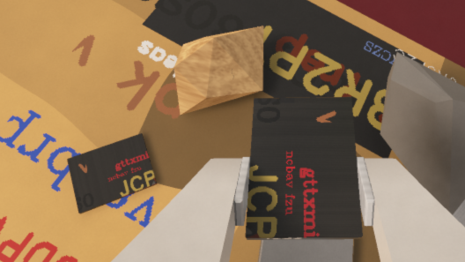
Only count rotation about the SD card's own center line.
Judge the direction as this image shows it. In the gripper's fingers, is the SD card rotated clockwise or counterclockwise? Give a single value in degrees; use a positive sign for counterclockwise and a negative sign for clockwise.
+2
